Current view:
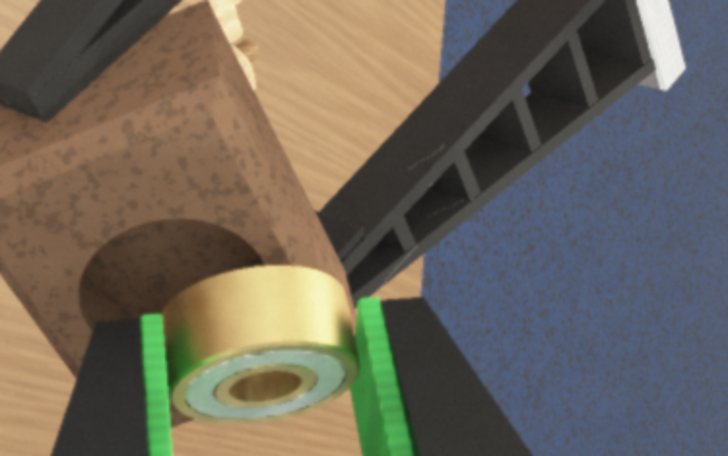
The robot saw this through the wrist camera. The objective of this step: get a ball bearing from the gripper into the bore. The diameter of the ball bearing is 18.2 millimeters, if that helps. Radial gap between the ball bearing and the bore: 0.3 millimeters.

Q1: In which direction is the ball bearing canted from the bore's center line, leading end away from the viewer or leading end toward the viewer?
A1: Toward

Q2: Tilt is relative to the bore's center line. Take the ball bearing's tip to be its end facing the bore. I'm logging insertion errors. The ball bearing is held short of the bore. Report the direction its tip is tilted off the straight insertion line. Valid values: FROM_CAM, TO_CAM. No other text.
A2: TO_CAM
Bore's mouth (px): (174, 293)
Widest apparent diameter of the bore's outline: 191 px
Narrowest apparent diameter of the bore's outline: 143 px
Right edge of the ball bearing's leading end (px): (345, 298)
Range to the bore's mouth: 13.5 cm
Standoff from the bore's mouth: 3 mm
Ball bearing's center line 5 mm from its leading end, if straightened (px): (258, 347)
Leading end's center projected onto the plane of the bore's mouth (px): (249, 288)
